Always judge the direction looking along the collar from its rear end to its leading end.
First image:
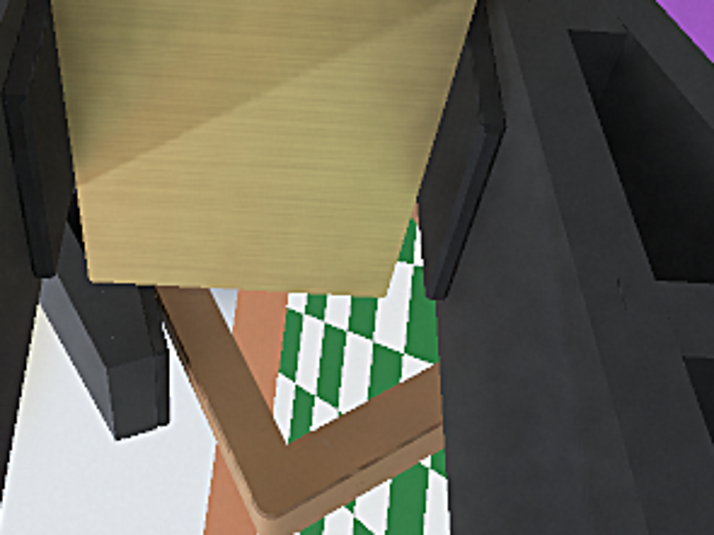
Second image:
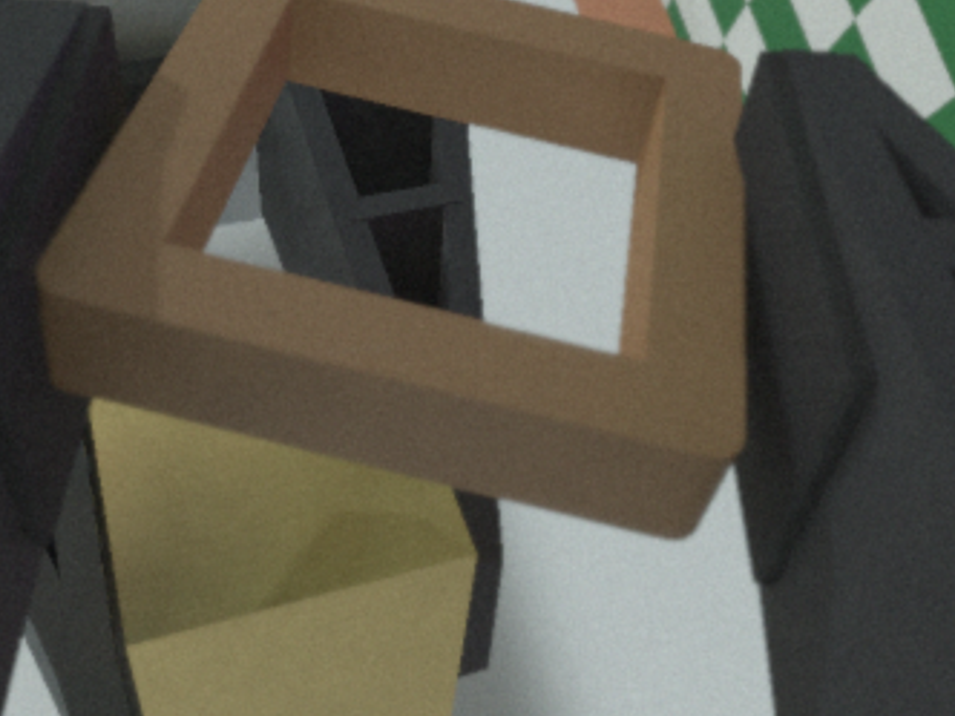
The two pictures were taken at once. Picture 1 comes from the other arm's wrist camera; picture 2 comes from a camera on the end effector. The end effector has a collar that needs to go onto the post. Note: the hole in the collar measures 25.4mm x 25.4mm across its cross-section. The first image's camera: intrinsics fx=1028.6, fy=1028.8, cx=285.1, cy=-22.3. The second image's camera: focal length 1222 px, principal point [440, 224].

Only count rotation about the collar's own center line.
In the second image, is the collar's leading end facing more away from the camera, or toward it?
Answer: away
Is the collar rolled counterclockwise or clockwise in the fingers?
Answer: clockwise
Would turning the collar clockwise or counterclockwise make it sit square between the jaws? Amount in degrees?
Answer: 8.9° counterclockwise
